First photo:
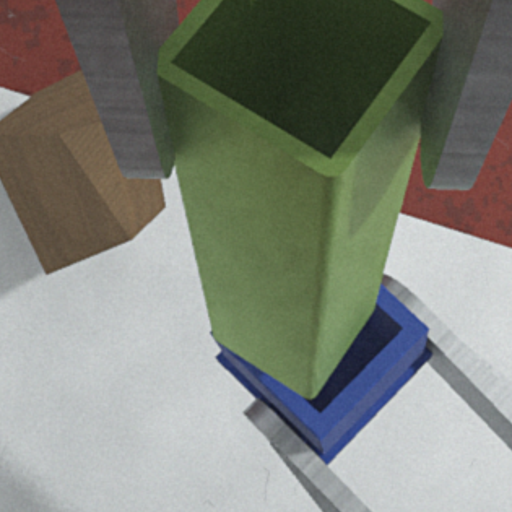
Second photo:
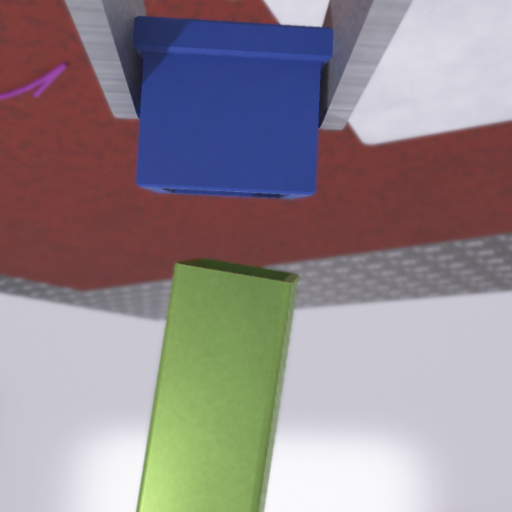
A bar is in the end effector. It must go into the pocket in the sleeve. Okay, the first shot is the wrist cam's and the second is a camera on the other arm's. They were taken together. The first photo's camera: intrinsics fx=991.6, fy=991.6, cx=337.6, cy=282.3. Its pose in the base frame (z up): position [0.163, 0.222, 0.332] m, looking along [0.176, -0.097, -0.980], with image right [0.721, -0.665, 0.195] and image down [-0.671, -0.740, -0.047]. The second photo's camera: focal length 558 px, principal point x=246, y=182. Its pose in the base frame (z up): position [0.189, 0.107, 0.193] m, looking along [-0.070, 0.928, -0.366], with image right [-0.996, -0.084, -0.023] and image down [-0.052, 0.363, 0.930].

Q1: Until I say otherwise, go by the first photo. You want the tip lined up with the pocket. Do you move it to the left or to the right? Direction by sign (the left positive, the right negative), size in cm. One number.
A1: -0.36
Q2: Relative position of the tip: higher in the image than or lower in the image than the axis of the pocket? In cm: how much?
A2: Lower, 0.14 cm
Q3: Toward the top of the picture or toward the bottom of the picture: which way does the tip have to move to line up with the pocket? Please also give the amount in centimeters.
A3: Up, 0.14 cm
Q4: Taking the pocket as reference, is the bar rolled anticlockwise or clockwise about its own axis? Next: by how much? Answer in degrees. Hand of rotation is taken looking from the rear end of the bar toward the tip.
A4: Anticlockwise, 11 deg
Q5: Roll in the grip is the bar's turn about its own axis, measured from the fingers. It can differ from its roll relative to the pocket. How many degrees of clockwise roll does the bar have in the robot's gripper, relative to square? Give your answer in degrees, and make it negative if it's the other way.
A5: 32
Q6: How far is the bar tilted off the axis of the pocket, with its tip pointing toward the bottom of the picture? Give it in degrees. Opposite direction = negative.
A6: 4
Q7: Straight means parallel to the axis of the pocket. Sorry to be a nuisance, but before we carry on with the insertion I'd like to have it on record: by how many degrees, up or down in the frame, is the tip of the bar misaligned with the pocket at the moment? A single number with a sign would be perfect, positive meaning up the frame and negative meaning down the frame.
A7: -4°
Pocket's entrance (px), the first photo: x=319, y=330
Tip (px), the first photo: x=294, y=319
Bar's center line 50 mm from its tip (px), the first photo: x=298, y=186
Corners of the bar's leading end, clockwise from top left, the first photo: x=277, y=241, x=377, y=304, x=311, y=402, x=208, y=335
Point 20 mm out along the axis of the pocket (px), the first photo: x=314, y=300
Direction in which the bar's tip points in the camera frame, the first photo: [-0.05, 0.35, 0.94]
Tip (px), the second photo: x=241, y=268
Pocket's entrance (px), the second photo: x=226, y=193
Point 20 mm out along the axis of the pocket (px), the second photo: x=220, y=306
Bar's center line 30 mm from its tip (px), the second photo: x=215, y=437
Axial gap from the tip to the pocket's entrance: 1.34 cm
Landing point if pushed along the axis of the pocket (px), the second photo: x=245, y=195
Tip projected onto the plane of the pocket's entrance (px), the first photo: x=299, y=337
